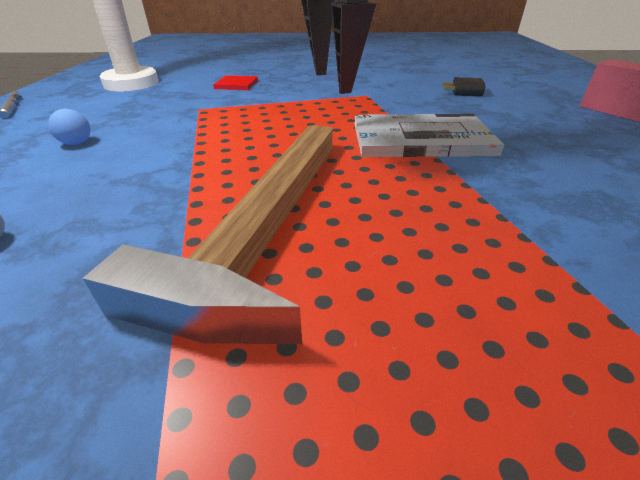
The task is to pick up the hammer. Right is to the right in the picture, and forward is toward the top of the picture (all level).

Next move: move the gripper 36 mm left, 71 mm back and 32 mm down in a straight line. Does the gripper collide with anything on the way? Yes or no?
No
